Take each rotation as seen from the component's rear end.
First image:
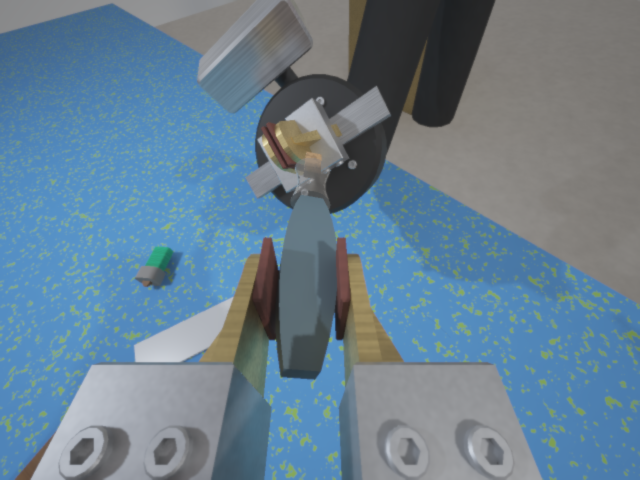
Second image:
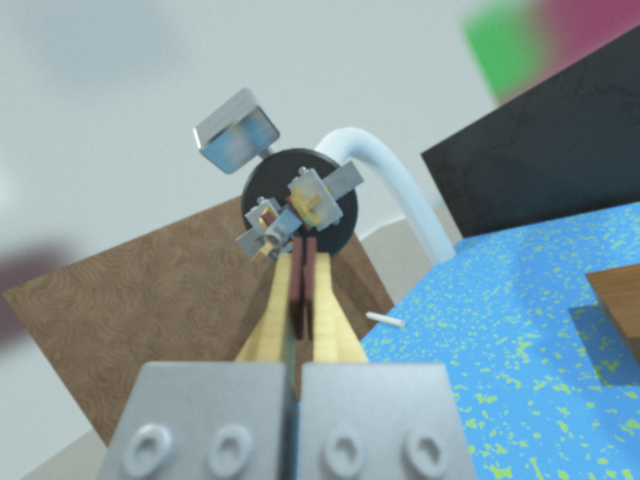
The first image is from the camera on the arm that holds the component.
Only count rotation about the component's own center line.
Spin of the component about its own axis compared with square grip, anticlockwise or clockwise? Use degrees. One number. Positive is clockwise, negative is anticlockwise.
+12

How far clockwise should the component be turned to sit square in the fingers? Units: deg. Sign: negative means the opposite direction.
-12
